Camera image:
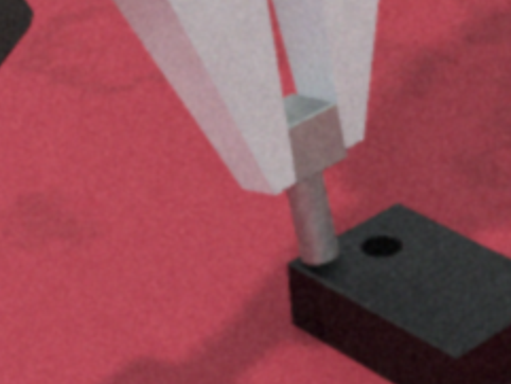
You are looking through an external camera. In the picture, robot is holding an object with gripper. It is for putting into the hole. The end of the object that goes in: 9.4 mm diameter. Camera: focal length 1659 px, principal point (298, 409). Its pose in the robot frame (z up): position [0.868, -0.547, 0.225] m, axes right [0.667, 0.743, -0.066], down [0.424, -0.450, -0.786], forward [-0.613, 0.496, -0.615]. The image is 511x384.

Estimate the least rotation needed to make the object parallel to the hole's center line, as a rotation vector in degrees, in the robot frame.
[-1, 10, 0]
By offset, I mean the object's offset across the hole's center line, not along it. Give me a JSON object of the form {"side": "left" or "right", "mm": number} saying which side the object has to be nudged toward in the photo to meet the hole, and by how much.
{"side": "right", "mm": 14.9}
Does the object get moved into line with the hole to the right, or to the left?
right
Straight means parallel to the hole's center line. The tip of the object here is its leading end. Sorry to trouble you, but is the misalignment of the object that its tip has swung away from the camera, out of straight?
No
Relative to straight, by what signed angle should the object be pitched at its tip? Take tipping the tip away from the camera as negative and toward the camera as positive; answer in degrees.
-7°
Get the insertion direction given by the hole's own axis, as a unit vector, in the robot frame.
[0.00, 0.00, -1.00]
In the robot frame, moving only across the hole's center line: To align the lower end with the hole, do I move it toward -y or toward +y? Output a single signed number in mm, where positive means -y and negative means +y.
-13.8
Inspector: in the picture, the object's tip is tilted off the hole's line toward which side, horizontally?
Right
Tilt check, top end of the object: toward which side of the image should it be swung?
Right
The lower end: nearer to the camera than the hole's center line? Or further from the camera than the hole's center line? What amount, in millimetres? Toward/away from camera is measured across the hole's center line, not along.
Nearer, 4.0 mm
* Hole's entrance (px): (381, 245)
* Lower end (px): (320, 254)
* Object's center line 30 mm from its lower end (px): (295, 139)
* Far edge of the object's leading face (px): (320, 246)
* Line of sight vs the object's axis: 65°
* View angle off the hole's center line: 57°
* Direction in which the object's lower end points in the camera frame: [0.20, 0.84, 0.51]
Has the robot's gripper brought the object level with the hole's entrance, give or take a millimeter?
Yes
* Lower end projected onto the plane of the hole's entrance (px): (320, 258)
